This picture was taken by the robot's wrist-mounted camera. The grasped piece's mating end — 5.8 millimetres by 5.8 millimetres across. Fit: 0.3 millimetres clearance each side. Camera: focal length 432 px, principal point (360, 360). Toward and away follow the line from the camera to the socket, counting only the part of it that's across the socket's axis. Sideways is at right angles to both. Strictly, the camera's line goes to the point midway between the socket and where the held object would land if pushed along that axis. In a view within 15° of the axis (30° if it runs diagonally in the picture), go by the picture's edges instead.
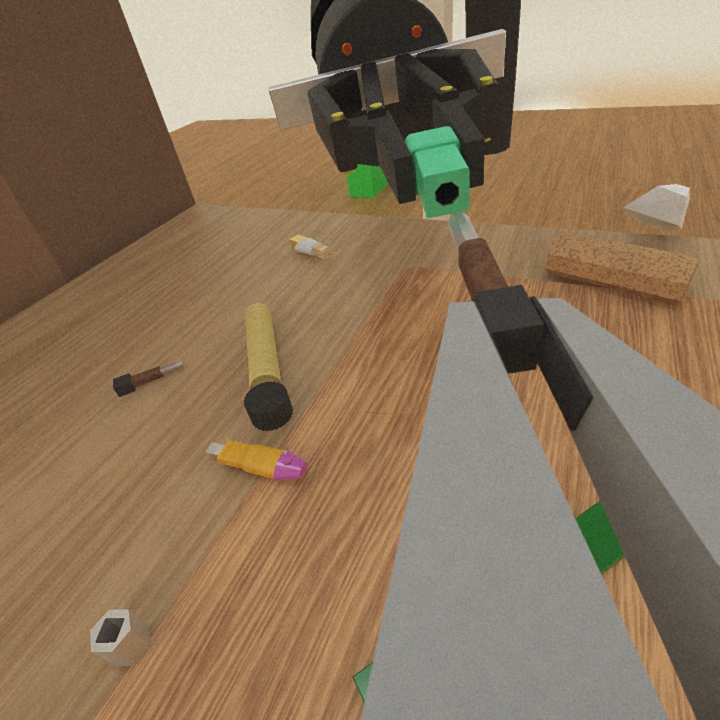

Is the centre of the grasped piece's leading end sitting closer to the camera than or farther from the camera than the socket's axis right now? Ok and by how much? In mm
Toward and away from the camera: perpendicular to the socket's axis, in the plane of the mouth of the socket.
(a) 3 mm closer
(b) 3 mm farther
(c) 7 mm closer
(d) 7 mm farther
b

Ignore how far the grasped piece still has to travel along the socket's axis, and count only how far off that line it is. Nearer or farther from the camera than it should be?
farther

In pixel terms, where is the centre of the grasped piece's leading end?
(458, 221)

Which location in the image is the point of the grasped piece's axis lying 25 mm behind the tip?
(479, 271)

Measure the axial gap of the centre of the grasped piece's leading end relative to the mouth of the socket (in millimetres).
11

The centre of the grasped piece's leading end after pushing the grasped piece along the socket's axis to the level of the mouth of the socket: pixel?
(450, 203)

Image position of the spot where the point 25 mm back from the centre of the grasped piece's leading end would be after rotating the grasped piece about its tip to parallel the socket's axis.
(479, 271)

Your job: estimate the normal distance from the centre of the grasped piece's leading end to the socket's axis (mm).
3
